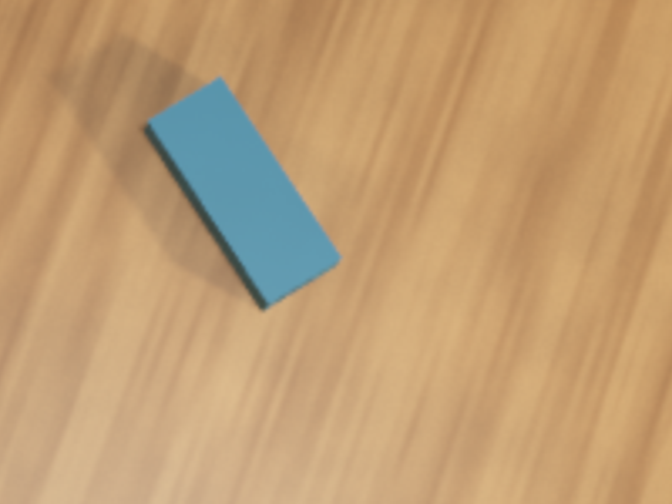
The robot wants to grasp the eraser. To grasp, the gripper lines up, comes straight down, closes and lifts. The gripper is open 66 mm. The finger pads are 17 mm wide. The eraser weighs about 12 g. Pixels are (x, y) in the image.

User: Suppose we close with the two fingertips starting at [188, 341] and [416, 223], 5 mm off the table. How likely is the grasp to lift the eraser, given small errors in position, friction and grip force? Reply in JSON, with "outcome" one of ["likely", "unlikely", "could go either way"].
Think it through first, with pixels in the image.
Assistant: Way in: clear.
The fingers overlap it by 7 mm from their tips.
Width at the pads: 22 mm
Once gripped, the pads press on it head-on.
Weight: about 12 g
Center of mass: [241, 194], 25 mm horizontally from the middle of where it's gripped
The pads can hold that.
Answer: {"outcome": "likely"}
